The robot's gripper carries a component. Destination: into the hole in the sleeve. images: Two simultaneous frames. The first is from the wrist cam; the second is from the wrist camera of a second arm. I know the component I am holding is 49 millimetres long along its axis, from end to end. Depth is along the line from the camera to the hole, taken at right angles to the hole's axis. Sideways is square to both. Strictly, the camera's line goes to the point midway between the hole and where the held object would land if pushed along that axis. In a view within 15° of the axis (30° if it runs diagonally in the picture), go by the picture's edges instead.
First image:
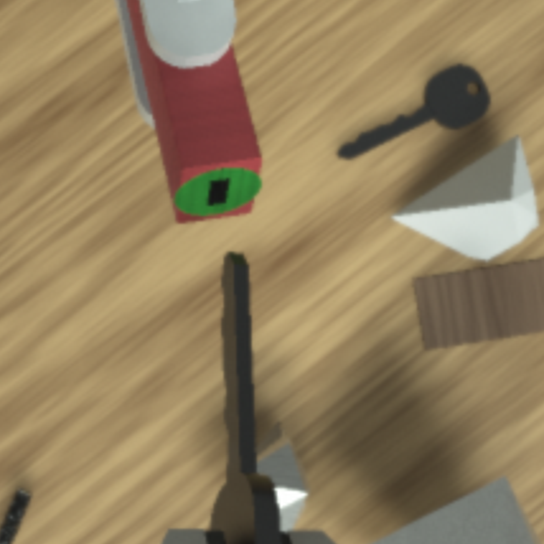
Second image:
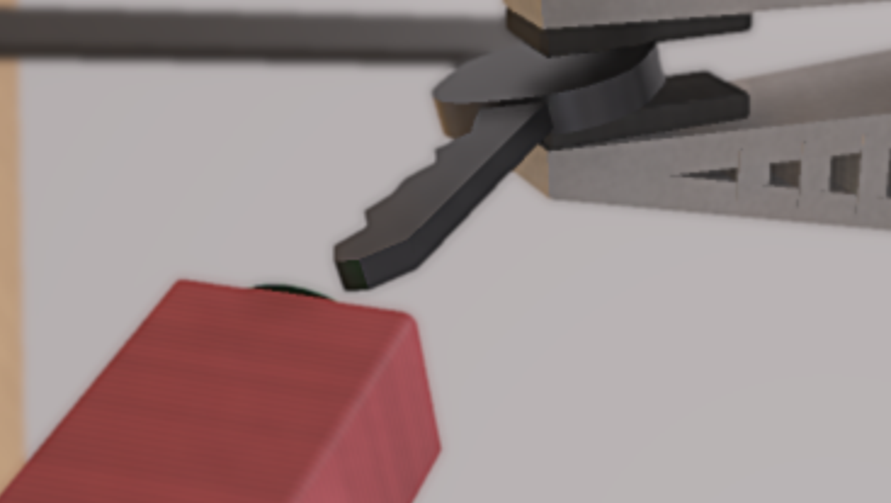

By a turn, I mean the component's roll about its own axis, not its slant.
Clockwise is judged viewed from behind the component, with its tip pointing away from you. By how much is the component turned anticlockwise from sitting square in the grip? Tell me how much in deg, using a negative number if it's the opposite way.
-13

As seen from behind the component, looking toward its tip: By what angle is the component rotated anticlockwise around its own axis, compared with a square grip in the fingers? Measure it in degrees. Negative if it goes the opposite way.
-13

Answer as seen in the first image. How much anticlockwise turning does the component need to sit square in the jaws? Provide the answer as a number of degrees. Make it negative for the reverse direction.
13

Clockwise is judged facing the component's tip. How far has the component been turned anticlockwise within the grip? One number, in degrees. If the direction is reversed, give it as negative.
13
